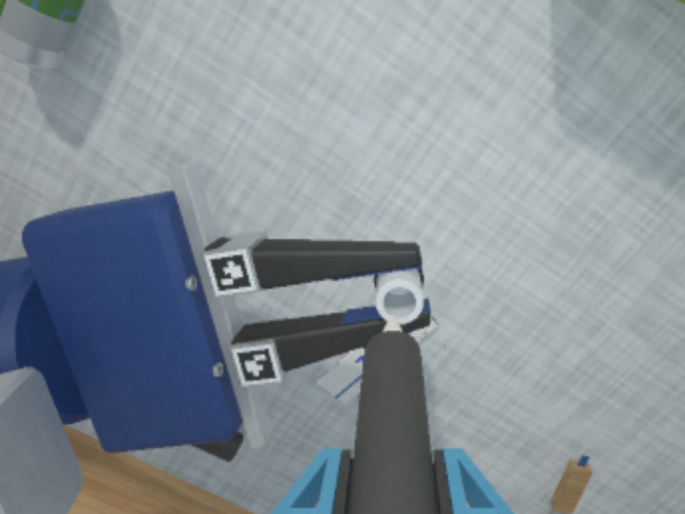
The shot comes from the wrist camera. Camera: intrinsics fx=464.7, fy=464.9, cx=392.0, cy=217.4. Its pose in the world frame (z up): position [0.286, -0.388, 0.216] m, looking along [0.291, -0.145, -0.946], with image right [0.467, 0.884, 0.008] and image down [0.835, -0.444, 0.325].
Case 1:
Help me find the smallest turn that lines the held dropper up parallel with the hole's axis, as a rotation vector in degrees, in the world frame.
[-1, -2, 0]
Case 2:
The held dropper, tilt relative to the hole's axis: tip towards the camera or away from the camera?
towards
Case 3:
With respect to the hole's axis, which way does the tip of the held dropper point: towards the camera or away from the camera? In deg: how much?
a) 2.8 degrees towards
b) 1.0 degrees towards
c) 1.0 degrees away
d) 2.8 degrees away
a
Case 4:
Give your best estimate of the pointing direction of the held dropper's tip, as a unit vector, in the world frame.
[0.04, -0.01, -1.00]
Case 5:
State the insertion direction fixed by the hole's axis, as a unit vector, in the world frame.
[0.08, -0.04, -1.00]
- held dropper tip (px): (392, 318)
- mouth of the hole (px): (399, 302)
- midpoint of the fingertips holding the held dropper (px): (392, 459)
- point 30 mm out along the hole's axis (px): (401, 348)
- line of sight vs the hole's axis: 24.2 degrees
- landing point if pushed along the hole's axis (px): (392, 306)
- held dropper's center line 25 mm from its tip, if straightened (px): (392, 361)
